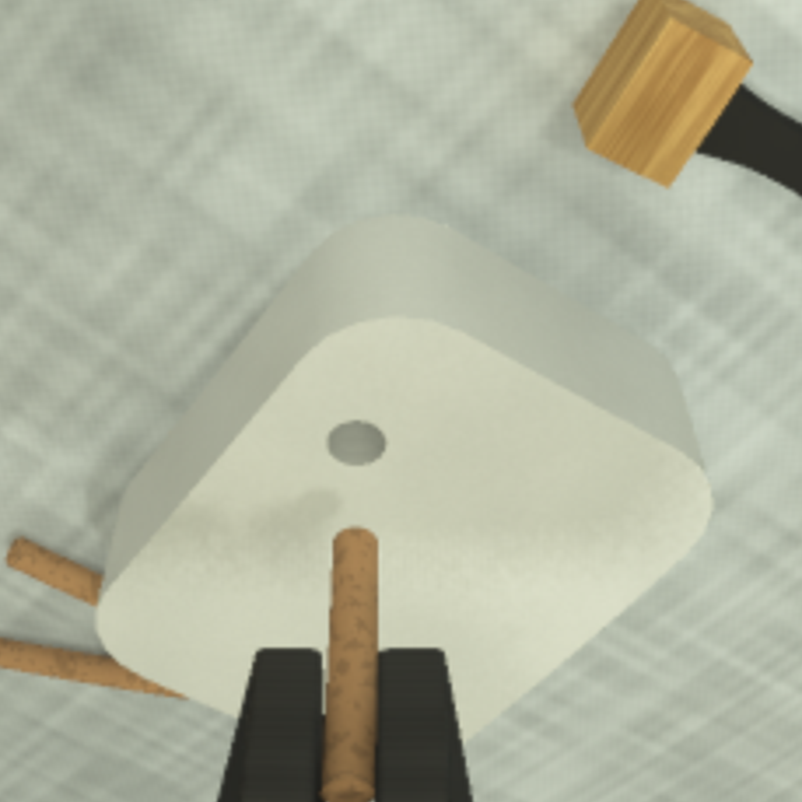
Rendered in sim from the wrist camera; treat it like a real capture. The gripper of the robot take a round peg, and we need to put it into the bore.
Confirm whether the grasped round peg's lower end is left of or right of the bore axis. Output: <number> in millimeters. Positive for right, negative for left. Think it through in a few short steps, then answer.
Tip at (355, 539), bore at (356, 443)
Gap along the axis ≈ 10.4 mm
Pushed straight in, it lands at (357, 472)
Its miss has a component of 1.4 px right
Scale that way ≈ 9.31 px/mm
Offset = 1.4 / 9.31 = 0.2 mm
So: 0.2
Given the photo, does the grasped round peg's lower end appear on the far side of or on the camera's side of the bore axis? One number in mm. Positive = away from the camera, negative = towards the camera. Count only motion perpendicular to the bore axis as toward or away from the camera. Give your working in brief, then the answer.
Tip at (355, 539), bore at (356, 443)
Gap along the axis ≈ 10.4 mm
Pushed straight in, it lands at (357, 472)
Its miss has a component of 29.0 px away from the camera
Scale that way ≈ 6.92 px/mm
Offset = 29.0 / 6.92 = 4.2 mm
So: 4.2
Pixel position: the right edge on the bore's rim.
(386, 444)
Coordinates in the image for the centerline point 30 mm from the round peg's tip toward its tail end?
(348, 776)
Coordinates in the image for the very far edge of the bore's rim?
(356, 465)
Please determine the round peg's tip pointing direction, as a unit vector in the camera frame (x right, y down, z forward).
[0.06, -0.42, 0.90]
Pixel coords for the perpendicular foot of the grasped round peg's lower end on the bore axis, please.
(355, 509)
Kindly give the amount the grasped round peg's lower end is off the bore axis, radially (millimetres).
4.2 mm
